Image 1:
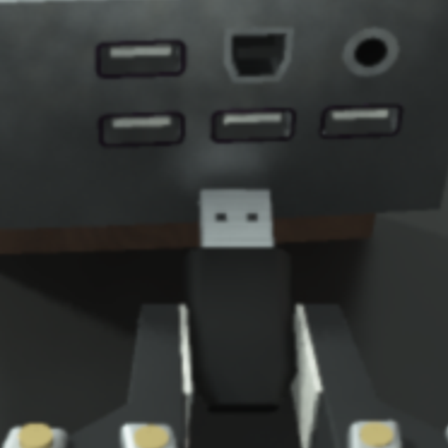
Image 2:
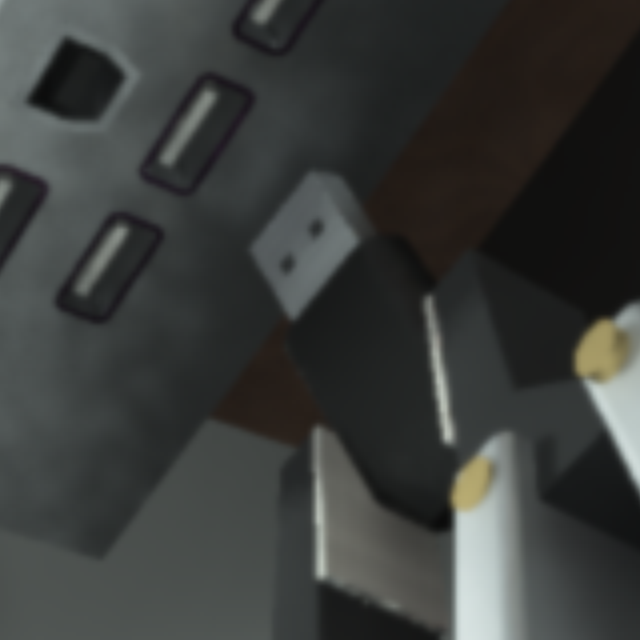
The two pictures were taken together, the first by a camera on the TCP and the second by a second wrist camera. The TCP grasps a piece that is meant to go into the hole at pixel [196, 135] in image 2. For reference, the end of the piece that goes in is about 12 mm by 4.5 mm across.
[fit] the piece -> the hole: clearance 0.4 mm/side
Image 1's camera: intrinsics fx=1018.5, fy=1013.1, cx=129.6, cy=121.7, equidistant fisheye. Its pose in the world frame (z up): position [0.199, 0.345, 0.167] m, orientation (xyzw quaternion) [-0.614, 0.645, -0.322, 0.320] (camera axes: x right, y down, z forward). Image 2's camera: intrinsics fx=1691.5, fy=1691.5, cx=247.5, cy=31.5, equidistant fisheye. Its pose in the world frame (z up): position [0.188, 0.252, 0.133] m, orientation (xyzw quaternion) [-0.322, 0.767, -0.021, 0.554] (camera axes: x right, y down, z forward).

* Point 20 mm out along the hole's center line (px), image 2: (229, 246)
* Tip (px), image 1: (234, 195)

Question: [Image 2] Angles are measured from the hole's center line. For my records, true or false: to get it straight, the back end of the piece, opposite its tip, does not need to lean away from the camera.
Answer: True

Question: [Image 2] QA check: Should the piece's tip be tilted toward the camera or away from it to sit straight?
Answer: The tip should be tilted 16.1° away from the camera.
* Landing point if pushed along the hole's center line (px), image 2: (290, 202)
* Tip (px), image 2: (294, 212)
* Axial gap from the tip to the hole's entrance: 2.0 mm
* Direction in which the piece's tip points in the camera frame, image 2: [-0.41, -0.61, 0.67]

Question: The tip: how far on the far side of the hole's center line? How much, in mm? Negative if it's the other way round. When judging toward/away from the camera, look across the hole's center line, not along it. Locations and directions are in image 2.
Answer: 11.9

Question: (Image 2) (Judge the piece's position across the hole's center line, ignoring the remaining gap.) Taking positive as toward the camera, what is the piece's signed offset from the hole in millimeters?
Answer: -11.9 mm
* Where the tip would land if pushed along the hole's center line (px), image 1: (232, 188)
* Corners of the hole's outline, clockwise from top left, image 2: (206, 77), (249, 97), (187, 190), (144, 173)
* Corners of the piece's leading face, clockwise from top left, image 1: (200, 188), (269, 189), (266, 202), (199, 202)
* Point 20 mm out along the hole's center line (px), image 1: (270, 202)
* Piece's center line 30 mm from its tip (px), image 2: (426, 422)
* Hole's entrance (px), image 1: (253, 125)

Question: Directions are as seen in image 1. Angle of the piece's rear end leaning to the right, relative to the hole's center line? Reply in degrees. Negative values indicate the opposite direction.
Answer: -7.0

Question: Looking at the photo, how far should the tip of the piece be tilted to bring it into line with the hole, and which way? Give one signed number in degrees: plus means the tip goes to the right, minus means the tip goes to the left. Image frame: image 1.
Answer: -7.0°

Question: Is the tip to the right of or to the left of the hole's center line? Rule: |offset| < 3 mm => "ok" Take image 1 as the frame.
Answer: Left
